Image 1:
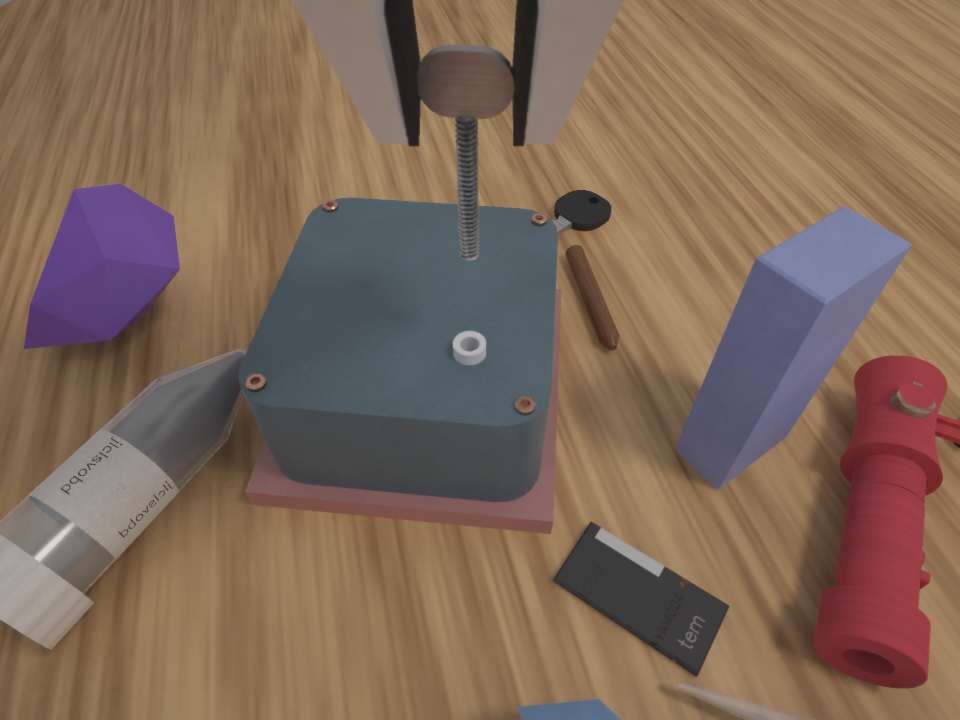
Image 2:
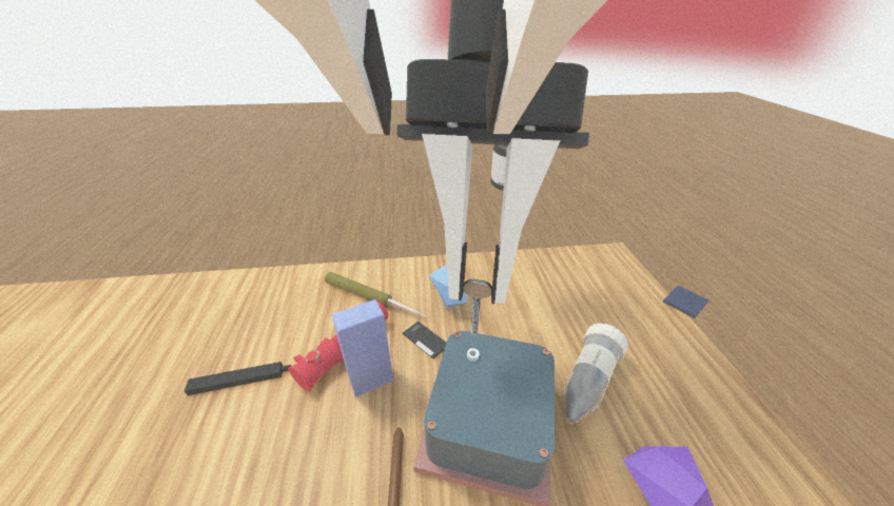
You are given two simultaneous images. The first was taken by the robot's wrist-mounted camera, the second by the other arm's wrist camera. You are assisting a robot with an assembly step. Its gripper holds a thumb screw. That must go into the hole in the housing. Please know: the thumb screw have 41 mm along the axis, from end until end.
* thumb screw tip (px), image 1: [469, 255]
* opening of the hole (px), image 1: [469, 343]
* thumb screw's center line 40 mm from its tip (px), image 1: [465, 56]
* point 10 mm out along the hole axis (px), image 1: [468, 312]
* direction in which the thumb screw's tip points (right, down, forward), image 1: [0.00, 0.64, 0.76]
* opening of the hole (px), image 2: [473, 353]
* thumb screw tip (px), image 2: [474, 333]
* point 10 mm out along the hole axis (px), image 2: [473, 343]
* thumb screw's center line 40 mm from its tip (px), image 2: [478, 283]
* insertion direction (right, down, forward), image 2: [0.00, 0.80, 0.60]
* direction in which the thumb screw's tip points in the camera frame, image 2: [0.00, 0.80, 0.60]
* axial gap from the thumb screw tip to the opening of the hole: 0.023 m
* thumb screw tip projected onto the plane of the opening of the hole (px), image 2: [472, 357]
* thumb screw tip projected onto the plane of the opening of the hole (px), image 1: [470, 332]
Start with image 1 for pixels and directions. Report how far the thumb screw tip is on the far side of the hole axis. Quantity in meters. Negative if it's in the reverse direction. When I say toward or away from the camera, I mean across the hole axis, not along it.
+0.003
